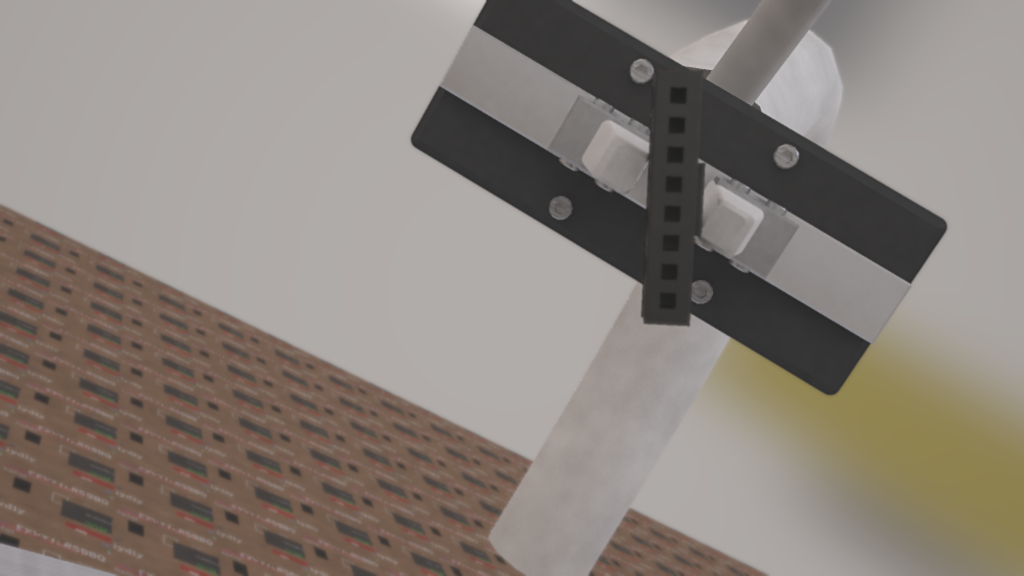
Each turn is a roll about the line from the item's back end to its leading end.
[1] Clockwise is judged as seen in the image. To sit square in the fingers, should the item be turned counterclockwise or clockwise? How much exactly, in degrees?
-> 29° clockwise
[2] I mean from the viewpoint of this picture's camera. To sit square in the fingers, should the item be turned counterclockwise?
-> no
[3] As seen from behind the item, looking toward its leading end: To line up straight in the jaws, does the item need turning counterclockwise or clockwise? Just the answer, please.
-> counterclockwise
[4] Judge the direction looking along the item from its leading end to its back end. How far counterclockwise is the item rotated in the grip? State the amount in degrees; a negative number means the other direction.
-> 29
